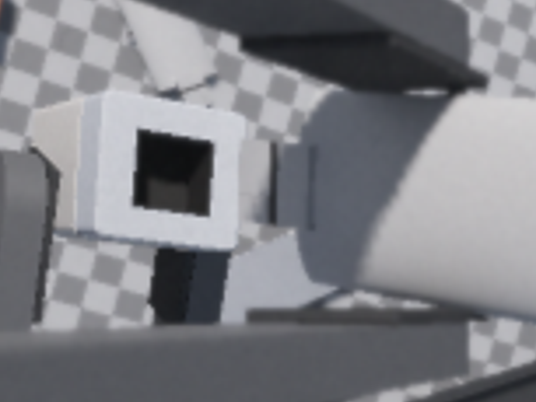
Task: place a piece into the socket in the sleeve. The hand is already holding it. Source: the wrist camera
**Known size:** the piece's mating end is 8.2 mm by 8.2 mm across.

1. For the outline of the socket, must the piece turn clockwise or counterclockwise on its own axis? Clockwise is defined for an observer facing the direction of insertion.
Clockwise

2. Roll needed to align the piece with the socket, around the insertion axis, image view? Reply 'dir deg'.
cw 5

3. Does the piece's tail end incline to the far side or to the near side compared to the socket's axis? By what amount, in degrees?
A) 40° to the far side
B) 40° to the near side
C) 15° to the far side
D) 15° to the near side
C

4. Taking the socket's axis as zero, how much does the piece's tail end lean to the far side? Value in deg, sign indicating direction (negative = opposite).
15

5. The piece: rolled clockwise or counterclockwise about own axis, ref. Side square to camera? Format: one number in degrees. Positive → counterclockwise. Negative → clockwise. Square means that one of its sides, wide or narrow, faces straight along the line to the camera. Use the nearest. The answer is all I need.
3

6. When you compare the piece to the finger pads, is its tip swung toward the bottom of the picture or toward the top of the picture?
Up
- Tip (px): [270, 181]
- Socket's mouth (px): [174, 173]
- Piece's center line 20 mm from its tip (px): [403, 197]
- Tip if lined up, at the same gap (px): [266, 166]
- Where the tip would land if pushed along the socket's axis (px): [178, 186]
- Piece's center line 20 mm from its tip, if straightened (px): [355, 176]
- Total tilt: 16°
